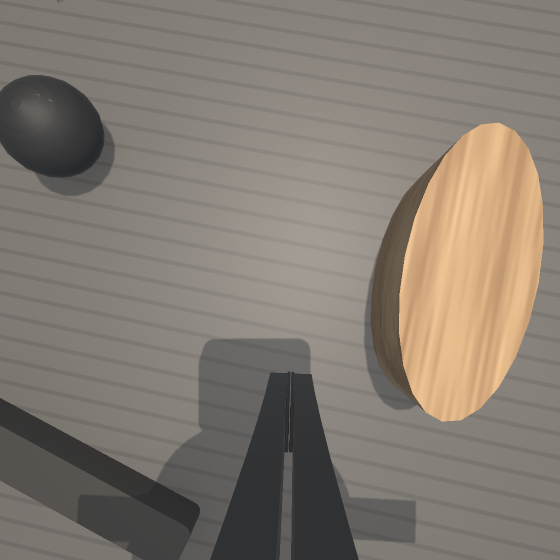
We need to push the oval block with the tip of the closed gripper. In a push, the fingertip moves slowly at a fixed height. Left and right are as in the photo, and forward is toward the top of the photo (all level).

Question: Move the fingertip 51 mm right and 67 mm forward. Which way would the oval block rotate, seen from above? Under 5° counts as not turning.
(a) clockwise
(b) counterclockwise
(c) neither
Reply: a
